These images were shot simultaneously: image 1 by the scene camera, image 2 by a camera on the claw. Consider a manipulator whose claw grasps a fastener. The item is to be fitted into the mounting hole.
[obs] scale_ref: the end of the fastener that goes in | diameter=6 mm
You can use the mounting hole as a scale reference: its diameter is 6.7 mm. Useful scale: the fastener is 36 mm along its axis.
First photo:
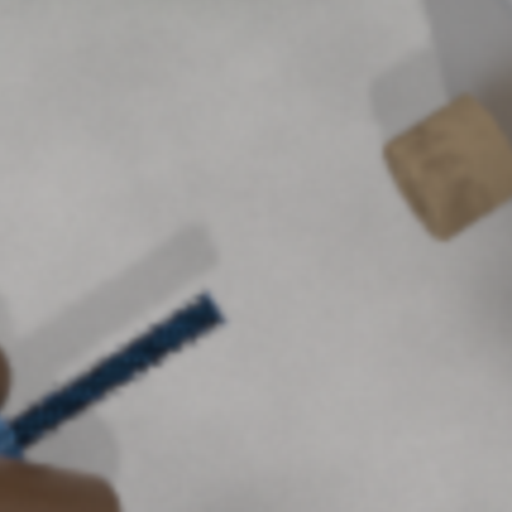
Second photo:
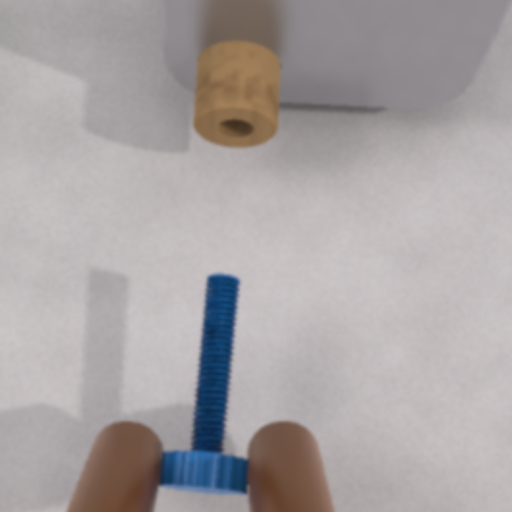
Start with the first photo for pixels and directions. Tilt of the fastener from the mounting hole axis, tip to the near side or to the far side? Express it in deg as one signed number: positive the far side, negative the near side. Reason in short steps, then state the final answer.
If it were straight, the fastener would be seen about 82° from end-on
It's seen about 87° from end-on
Its tail end leans 87 - 82 = 5° to the far side, so its tip points to the near side
Answer: -5
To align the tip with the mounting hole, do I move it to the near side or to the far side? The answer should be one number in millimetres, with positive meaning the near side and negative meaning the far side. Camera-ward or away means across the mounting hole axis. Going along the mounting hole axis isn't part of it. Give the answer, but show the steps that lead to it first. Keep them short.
The first photo: tip at [216, 306], mounting hole at [412, 194]
The second photo: tip at [223, 278], mounting hole at [235, 128]
Let g be the gap along the axis, d the offset away from the first photo's camera, and s the offset downward in the first photo
s ≈ -1.6 mm
In the first photo it looks 28.9 mm out along the axis: 0.98 g + 0.19 d = 28.9
In the second photo it looks -0.6 mm across the axis (right is positive): -0.5 d + 0.86 s = -0.6
Solving: g = 29.8 mm, d = -1.6 mm
Answer: -1.6
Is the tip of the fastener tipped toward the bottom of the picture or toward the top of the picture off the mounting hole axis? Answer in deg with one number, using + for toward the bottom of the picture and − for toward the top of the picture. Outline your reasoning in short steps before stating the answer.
Tip at [216, 306]
30 mm back along its center line: [14, 436]
If it were straight, that would be at [15, 435]
The difference has a component of 0.1 px toward the bottom of the picture
At about 7.84 px/mm, that's 0.1 / 7.84 = 0.0 mm
Its tail end leans asin(0.0 / 30) = 0° that way
Answer: 0
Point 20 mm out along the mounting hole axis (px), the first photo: [285, 276]
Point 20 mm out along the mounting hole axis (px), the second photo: [229, 230]
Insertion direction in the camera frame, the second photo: [0.05, -0.96, 0.28]
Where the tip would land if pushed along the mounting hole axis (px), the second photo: [232, 122]
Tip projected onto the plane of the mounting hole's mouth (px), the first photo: [408, 182]
